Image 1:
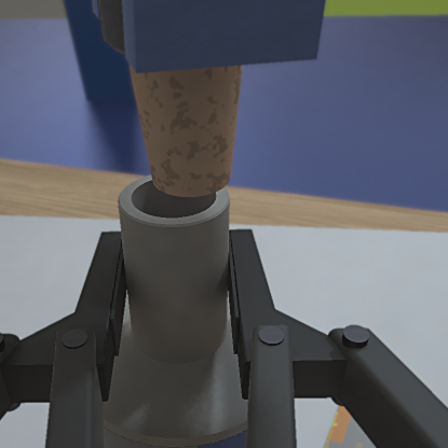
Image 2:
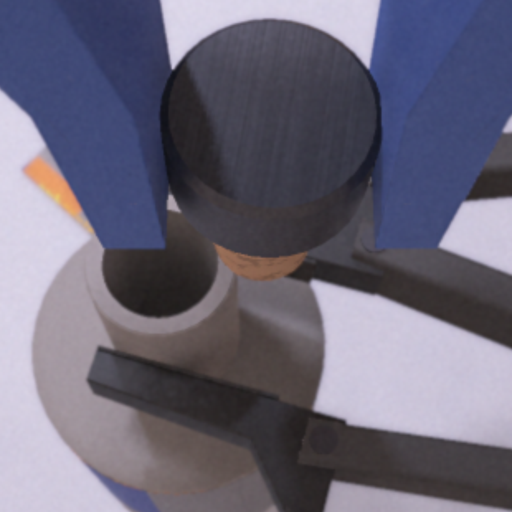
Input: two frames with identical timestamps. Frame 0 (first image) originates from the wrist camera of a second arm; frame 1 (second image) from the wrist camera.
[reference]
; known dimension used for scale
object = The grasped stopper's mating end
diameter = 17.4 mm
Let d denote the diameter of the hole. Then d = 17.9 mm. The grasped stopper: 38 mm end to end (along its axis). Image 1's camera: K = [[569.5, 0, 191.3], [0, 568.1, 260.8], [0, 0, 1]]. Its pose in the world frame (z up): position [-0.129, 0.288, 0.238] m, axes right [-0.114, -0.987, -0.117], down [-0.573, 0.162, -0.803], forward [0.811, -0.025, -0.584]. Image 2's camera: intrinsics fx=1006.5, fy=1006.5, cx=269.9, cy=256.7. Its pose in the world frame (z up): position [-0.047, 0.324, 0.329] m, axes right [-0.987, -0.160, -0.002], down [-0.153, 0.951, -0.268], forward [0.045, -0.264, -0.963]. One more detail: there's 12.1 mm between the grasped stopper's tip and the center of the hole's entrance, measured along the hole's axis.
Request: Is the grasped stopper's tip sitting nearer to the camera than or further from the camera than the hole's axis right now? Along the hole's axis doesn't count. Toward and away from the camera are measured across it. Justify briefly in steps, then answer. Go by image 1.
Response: Image 1: leading end at [191, 176], hole at [173, 195]
Image 2: leading end at [262, 235], hole at [160, 262]
Let g be the gap along the axis, d the offset away from image 1's camera, and s the offset to the right in image 1
s ≈ 3.5 mm
In image 1 it looks 3.2 mm out along the axis: 0.88 g + 0.48 d - 0.01 s = 3.2
In image 2 it looks 15.0 mm across the axis (right is positive): -0.88 d + 0.48 s = 15.0
Solving: g = 11.9 mm, d = -15.1 mm
Answer: Nearer
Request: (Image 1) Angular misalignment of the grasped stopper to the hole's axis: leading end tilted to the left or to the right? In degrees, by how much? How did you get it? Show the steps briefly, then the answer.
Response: Leading end at [191, 176]
10 mm back along its center line: [188, 123]
If it were straight, that would be at [190, 122]
The difference has a component of 1.5 px to the left
At about 6.02 px/mm, that's 1.5 / 6.02 = 0.2 mm
Its back end leans asin(0.2 / 10) = 1° that way, so its leading end points to the right
Answer: 1 deg right
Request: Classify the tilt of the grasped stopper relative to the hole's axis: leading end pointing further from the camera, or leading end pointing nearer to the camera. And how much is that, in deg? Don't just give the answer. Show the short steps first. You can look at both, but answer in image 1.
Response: If it were straight, the grasped stopper would be seen about 63° from end-on
It's seen about 61° from end-on
Its back end leans 63 - 61 = 2° nearer to the camera, so its leading end points further from the camera
Answer: 2 deg further
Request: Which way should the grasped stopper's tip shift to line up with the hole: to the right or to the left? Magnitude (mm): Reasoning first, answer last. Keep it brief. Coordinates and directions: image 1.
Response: Leading end at [191, 176], hole at [173, 195]
Gap along the axis ≈ 12.1 mm
Pushed straight in, it lands at [192, 234]
Its miss has a component of 17.7 px to the right
Scale that way ≈ 5.01 px/mm
Offset = 17.7 / 5.01 = 3.5 mm
Answer: 3.5 mm left
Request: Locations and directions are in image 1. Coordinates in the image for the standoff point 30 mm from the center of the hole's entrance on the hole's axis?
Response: [167, 49]
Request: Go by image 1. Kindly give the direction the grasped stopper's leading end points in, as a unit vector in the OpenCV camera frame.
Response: [0.04, 0.80, 0.60]
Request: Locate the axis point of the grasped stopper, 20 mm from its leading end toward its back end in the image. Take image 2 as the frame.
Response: [267, 178]
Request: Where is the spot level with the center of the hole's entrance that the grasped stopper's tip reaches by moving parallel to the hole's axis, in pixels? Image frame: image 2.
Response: [261, 265]
